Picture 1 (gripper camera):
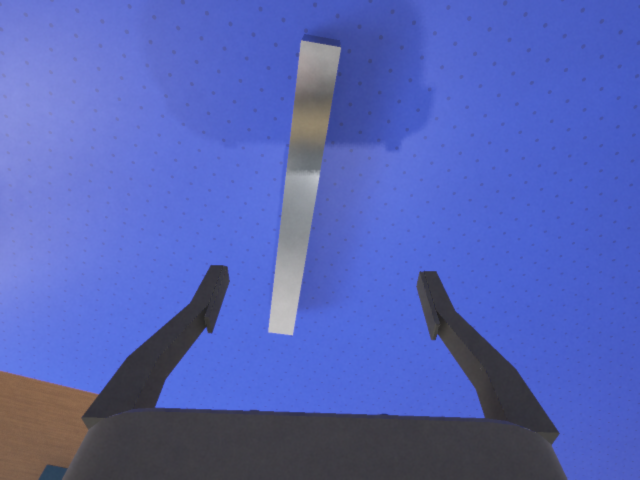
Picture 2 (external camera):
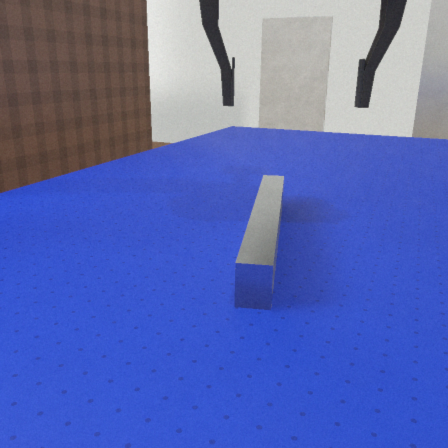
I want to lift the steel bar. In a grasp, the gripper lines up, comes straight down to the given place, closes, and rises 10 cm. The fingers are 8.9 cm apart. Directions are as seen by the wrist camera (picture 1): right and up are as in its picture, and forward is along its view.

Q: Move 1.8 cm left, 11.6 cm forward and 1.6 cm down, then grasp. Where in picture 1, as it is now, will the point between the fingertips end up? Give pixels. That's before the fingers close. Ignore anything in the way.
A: (298, 282)

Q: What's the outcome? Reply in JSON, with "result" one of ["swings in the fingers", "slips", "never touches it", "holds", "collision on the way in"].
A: {"result": "swings in the fingers"}

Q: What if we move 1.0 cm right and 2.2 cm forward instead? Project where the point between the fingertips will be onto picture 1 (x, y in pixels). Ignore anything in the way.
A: (342, 271)

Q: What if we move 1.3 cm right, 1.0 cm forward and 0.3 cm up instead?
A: (349, 268)
